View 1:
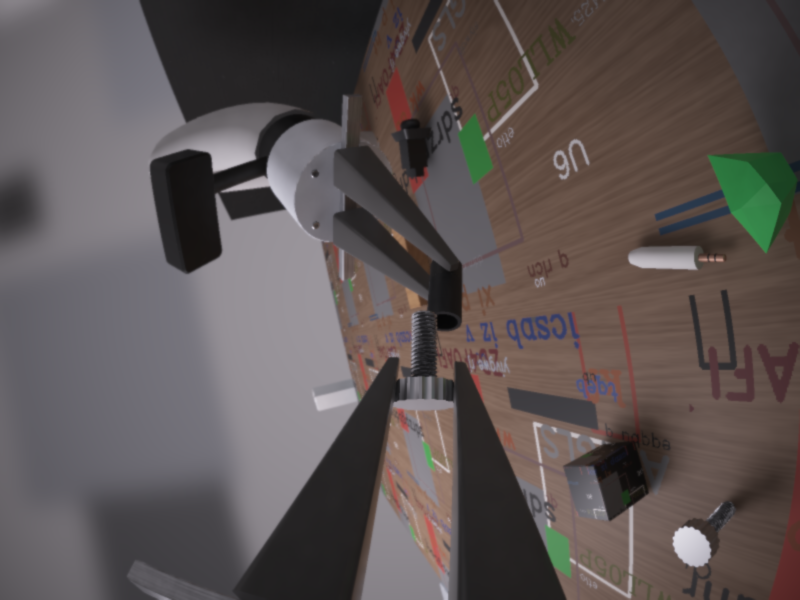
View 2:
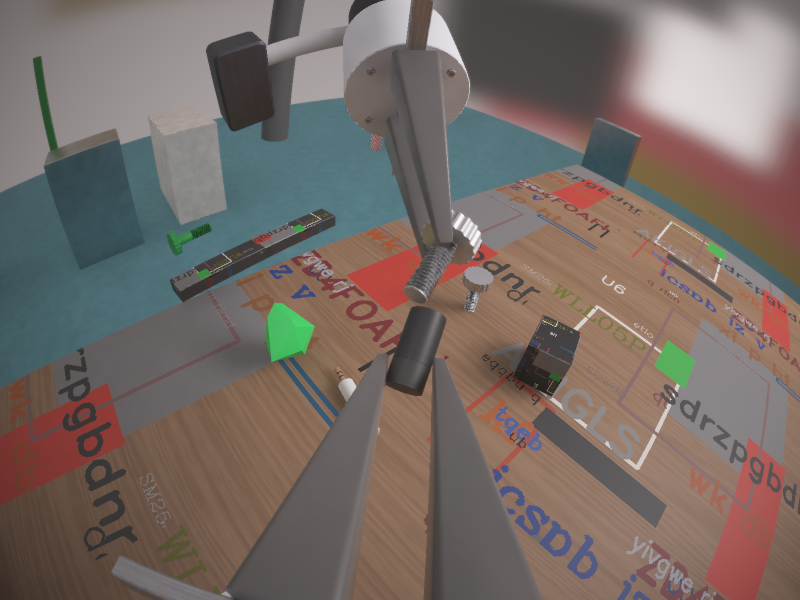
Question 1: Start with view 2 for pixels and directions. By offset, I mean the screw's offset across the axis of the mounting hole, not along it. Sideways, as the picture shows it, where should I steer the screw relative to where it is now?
Further right

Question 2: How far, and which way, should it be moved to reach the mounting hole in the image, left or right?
7.3 mm right

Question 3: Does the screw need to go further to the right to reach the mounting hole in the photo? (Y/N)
Y

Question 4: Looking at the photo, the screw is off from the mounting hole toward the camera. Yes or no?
Yes

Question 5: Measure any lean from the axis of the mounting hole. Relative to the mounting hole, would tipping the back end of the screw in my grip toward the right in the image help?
No

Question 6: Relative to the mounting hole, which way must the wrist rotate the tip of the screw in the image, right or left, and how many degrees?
Right, 11 degrees

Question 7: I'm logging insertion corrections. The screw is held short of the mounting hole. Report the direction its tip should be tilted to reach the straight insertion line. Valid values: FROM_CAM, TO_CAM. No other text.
FROM_CAM

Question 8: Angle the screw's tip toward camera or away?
away
